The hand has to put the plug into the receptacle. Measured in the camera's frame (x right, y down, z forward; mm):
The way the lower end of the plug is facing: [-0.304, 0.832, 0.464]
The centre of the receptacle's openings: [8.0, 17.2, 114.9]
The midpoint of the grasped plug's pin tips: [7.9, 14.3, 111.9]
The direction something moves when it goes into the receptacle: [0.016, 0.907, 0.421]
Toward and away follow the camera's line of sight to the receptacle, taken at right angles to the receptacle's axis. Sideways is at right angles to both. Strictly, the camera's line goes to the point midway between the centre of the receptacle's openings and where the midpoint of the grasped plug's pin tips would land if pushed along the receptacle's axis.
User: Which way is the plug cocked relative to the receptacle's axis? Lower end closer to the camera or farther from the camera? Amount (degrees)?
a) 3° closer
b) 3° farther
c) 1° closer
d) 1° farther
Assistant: b

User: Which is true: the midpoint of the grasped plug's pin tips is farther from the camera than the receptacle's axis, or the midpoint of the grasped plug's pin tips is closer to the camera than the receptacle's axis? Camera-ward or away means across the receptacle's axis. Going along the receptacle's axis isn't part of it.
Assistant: closer

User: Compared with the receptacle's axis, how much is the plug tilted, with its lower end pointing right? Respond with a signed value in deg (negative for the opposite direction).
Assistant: -19
